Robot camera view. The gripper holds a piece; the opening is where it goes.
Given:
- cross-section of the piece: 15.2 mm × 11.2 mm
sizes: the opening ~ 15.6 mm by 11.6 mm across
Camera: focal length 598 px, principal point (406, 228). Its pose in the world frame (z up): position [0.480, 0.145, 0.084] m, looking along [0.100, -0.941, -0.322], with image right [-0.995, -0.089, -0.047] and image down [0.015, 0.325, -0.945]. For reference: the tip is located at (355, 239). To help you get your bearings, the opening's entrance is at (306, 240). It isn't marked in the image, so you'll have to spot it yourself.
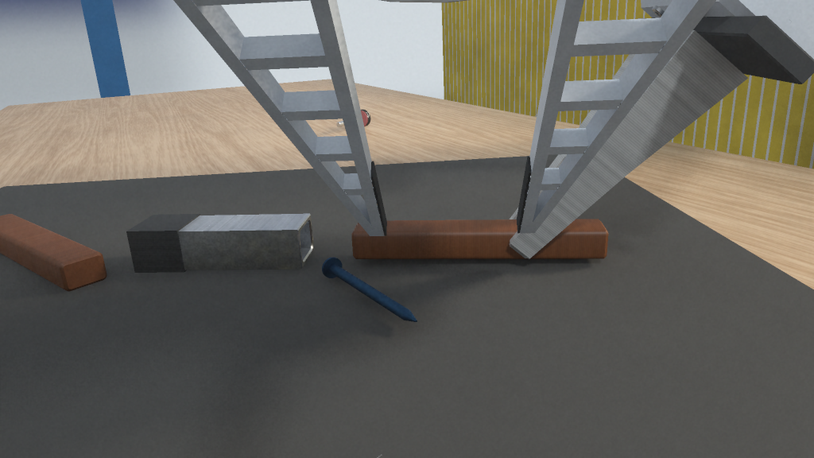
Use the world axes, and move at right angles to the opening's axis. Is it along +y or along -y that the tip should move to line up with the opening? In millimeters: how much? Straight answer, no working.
0.0 mm
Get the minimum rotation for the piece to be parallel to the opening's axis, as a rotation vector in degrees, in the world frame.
[0, 0, 0]
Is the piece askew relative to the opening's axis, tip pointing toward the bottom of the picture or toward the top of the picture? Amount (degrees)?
1° up
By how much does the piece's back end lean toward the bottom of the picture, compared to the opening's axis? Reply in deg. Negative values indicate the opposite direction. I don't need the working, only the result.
1
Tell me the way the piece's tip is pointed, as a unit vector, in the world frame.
[1.00, -0.01, 0.01]
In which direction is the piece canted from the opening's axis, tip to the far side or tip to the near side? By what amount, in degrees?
0°
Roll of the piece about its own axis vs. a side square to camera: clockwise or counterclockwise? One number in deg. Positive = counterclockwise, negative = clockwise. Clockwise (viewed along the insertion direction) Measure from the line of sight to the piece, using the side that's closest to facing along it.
20
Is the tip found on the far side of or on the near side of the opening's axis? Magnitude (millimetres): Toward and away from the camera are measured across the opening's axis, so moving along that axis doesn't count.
0.0 mm
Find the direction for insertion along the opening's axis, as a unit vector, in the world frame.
[1.00, 0.00, 0.00]
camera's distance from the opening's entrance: 23.2 cm
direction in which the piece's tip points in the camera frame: [-0.99, 0.01, 0.10]
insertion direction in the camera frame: [-0.99, 0.01, 0.10]
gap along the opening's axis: 18.9 mm
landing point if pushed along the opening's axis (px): (306, 240)
